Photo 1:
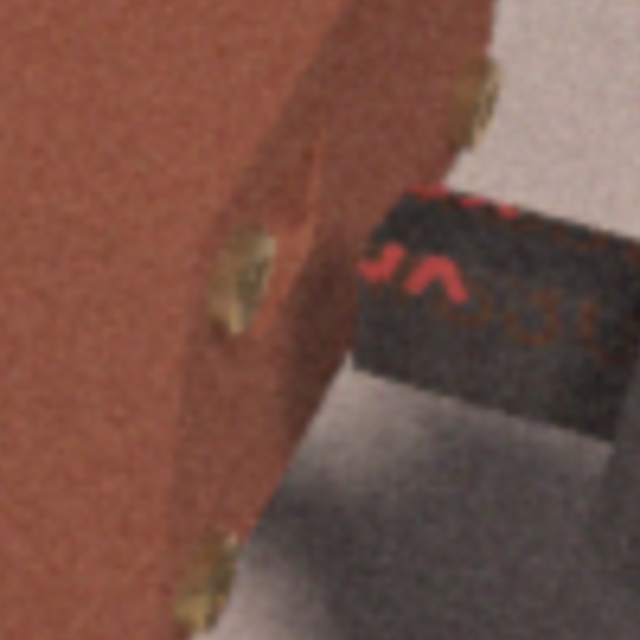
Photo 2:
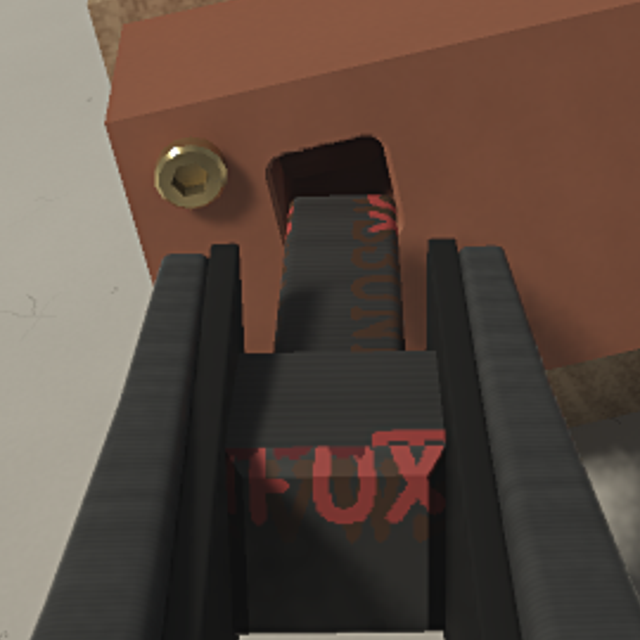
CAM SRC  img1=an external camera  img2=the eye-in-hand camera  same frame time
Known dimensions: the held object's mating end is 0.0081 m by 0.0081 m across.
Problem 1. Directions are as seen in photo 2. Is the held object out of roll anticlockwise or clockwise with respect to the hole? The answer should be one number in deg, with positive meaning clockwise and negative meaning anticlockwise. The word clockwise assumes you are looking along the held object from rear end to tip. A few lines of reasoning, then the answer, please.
Across its tip, its midline runs from [290, 245] to [396, 244]
Matched to the hole, that would run from [291, 254] to [395, 235]
So it's rolled about 11° clockwise
Final answer: 11
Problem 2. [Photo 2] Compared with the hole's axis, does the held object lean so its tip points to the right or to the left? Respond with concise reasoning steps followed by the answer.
Tip at [343, 244]
30 mm back along its center line: [337, 517]
If it were straight, that would be at [392, 554]
The difference has a component of 48.1 px to the left
At about 18.57 px/mm, that's 48.1 / 18.57 = 2.6 mm
Its rear end leans asin(2.6 / 30) = 5° that way, so its tip points to the right
Final answer: right
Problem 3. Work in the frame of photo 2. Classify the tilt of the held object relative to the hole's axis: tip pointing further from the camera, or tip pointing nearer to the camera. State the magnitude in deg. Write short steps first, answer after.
If it were straight, the held object would be seen about 33° from end-on
It's seen about 28° from end-on
Its rear end leans 33 - 28 = 5° nearer to the camera, so its tip points further from the camera
Final answer: 5° further
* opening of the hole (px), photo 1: [287, 232]
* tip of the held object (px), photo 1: [388, 275]
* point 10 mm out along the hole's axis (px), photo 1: [470, 288]
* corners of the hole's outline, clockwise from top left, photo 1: [326, 112], [310, 248], [249, 353], [264, 217]
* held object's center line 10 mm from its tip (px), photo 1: [569, 325]
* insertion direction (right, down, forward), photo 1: [-0.93, -0.29, 0.24]
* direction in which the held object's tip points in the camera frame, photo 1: [-0.90, -0.26, 0.36]
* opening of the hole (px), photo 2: [335, 197]
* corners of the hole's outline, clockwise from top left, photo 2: [266, 160], [381, 134], [402, 233], [291, 258]
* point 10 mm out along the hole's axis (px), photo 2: [347, 269]
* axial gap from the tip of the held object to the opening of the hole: 5.6 mm
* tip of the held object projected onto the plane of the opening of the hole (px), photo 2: [337, 205]
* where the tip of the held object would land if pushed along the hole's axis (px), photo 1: [286, 244]
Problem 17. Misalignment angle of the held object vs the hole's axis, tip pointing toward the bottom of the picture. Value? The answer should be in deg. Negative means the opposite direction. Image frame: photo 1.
1
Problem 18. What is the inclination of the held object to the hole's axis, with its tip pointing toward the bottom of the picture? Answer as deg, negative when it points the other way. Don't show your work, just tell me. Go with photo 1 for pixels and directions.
1
